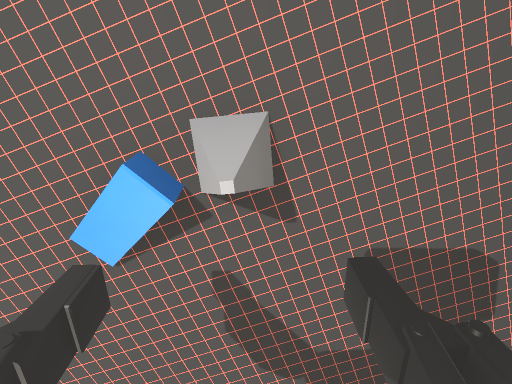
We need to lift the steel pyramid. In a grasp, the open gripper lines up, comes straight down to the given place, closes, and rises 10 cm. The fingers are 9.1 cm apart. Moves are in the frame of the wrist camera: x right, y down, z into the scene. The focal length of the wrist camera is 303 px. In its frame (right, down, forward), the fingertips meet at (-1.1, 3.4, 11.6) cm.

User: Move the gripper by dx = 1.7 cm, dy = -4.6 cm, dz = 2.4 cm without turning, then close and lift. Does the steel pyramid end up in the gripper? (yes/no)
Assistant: yes
